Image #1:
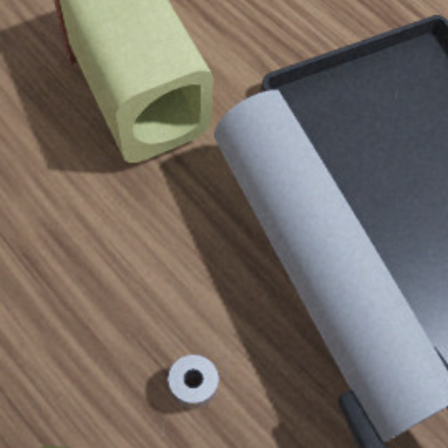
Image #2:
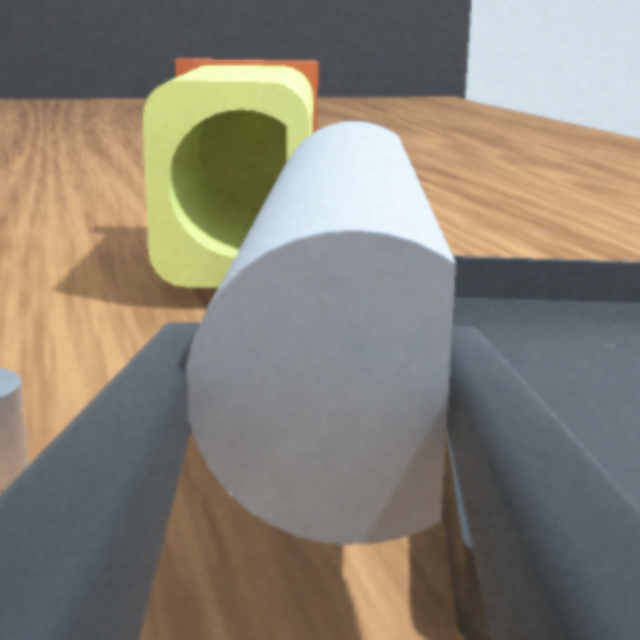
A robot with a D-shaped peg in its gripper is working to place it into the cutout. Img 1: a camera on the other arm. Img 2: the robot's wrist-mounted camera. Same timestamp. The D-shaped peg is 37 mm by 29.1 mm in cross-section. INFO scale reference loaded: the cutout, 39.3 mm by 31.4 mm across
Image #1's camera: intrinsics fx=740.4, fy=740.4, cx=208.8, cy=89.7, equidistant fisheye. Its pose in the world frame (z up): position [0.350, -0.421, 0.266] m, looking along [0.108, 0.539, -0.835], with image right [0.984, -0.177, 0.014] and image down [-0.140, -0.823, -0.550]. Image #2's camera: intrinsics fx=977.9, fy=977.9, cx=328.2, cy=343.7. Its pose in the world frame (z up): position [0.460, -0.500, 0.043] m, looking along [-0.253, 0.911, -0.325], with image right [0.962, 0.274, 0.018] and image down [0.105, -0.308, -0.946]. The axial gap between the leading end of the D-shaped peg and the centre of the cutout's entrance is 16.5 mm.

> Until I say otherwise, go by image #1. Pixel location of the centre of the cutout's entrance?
[175, 114]
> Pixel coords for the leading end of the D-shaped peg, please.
[253, 119]
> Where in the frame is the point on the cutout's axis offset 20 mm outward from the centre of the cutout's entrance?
[195, 152]
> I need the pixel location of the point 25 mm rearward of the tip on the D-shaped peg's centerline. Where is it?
[280, 166]
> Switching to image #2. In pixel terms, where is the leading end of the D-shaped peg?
[353, 197]
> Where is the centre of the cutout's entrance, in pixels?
[242, 185]
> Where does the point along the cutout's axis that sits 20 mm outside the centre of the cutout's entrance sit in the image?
[236, 199]
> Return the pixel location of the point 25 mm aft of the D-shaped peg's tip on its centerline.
[353, 215]
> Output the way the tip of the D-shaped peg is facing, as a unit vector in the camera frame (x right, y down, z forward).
[0.02, -0.30, 0.95]
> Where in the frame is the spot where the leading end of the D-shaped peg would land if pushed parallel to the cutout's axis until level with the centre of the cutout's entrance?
[351, 186]
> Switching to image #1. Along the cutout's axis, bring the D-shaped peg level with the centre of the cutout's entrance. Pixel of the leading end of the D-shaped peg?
[235, 90]
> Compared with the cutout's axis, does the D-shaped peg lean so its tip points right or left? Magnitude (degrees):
Right, 1°
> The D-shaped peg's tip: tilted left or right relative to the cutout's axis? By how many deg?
Right, 1°
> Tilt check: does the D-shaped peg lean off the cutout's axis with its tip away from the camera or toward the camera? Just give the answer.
Away
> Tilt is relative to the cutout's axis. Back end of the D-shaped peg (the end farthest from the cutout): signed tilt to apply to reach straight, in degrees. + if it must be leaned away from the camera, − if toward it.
2°
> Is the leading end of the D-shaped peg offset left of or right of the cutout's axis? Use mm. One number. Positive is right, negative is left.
27.7
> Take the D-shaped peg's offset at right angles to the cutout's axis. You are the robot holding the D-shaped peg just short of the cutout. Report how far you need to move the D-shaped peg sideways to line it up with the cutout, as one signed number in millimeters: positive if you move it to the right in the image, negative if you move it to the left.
-27.7 mm
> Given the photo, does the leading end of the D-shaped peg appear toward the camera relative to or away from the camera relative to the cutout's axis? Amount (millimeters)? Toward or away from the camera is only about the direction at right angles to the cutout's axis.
Away, 7.6 mm
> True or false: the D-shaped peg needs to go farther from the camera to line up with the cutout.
False
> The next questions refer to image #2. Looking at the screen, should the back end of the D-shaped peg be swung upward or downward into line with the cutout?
downward
